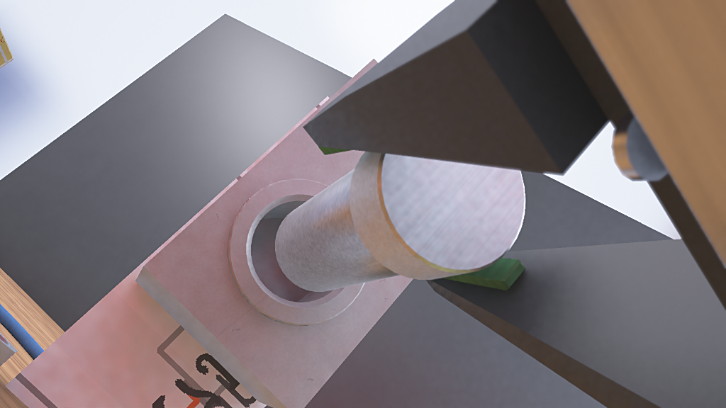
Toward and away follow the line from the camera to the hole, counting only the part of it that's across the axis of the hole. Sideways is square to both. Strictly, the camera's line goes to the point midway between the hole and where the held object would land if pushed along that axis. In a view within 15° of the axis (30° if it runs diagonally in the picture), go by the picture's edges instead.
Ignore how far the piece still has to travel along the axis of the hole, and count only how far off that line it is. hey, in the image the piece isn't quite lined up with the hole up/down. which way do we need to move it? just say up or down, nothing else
up
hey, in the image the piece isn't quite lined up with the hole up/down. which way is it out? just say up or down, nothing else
down
